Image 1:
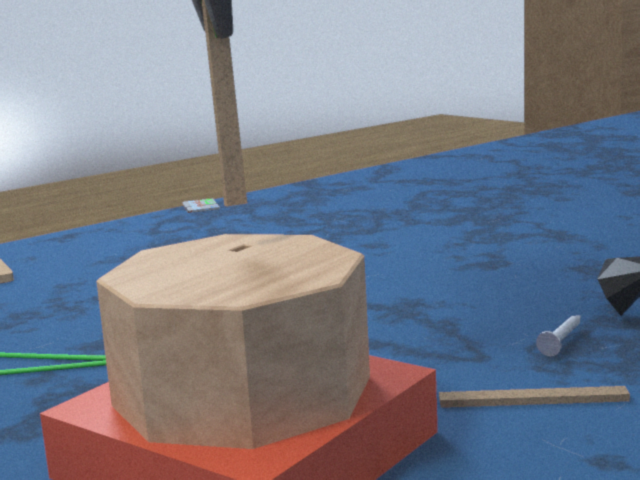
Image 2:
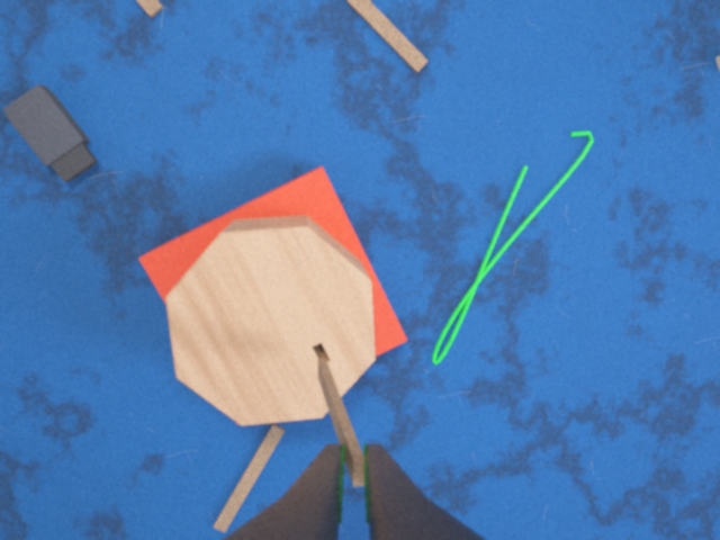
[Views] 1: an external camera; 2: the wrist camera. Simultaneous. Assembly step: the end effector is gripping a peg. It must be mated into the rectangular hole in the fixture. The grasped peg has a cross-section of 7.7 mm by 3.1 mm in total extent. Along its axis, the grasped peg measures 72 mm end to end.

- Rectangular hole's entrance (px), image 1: (240, 248)
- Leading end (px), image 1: (235, 204)
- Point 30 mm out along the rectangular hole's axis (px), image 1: (234, 166)
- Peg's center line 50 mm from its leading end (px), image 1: (220, 63)
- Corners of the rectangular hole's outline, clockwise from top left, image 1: (228, 250), (244, 244), (252, 245), (236, 251)
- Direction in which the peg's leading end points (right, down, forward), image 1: [0.09, 0.98, 0.16]
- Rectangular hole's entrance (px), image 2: (321, 354)
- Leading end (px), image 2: (321, 367)
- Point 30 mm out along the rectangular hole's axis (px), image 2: (323, 383)
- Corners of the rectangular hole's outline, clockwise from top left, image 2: (312, 347), (320, 343), (330, 360), (321, 364)
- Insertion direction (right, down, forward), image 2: [-0.09, -0.19, 0.98]
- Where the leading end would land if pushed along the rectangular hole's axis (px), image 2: (320, 352)
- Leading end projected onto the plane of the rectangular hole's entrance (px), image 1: (239, 248)

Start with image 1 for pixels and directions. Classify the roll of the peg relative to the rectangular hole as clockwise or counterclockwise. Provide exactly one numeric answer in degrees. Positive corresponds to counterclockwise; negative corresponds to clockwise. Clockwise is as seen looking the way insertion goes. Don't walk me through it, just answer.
-26

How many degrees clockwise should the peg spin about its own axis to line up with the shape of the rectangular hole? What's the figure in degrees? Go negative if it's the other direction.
-26

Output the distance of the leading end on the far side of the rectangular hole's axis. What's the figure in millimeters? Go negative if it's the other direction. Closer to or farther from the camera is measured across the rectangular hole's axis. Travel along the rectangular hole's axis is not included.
-0.5

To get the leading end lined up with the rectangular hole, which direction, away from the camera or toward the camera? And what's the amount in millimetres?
Away, 0.5 mm

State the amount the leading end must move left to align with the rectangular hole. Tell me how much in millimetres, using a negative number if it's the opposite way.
-0.4

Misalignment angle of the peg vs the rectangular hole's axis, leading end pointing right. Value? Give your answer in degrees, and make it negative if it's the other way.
2

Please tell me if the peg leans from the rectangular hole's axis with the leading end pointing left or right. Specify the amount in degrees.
Right, 2 degrees

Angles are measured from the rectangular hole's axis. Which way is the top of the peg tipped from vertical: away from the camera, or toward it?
away

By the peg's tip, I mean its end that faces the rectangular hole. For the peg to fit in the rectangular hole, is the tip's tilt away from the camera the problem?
No
